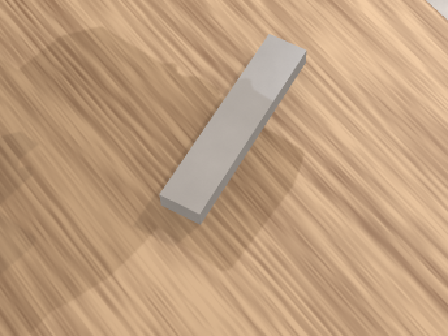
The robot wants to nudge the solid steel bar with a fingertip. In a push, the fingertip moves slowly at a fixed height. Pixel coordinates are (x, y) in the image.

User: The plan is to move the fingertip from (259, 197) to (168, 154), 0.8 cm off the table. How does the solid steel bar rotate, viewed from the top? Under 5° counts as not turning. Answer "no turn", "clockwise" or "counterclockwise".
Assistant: clockwise
